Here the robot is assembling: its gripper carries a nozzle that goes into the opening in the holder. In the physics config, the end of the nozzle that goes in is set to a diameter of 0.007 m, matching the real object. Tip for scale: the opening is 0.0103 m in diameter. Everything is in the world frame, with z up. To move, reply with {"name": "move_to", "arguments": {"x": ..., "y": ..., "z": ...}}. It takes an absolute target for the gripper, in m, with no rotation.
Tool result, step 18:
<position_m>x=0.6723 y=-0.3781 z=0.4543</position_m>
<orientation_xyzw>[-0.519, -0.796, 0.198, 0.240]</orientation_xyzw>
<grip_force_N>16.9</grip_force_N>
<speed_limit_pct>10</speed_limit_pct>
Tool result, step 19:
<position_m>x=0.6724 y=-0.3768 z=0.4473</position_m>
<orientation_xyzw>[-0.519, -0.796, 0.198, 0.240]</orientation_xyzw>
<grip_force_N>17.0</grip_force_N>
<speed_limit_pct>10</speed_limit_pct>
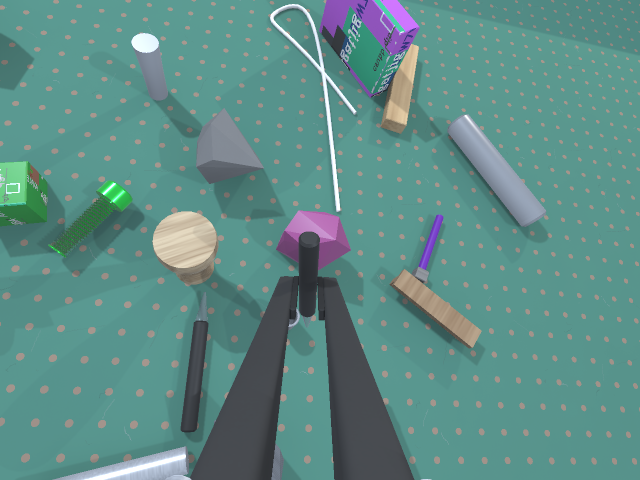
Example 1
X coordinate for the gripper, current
0.6724
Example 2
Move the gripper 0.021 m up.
{"name": "move_to", "arguments": {"x": 0.6724, "y": -0.3768, "z": 0.4683}}
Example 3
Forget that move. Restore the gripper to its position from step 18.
{"name": "move_to", "arguments": {"x": 0.6723, "y": -0.3781, "z": 0.4543}}
